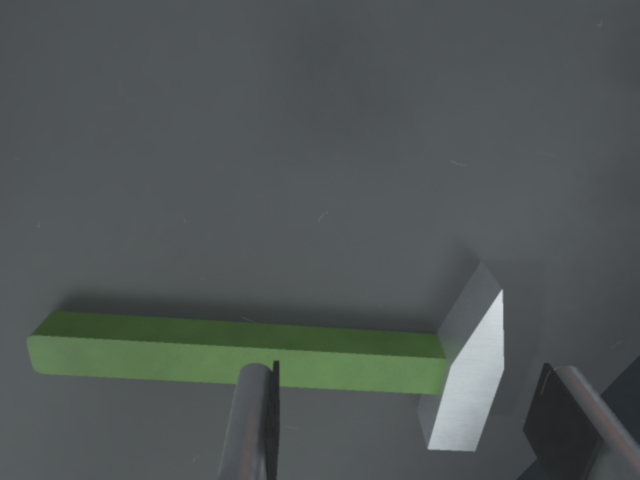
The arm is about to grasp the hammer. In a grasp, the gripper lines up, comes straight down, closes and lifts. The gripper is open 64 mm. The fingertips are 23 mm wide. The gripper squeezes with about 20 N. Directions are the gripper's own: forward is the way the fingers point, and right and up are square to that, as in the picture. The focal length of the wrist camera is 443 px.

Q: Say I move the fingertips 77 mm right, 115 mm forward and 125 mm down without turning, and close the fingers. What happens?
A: It's held firmly, and lifts cleanly.

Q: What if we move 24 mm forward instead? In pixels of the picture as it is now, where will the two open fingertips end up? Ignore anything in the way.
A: (284, 334) and (496, 336)

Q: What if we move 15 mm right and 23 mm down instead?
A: (335, 458) and (565, 459)

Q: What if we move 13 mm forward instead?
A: (282, 360) and (511, 362)

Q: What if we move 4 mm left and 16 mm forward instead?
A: (267, 353) and (492, 355)
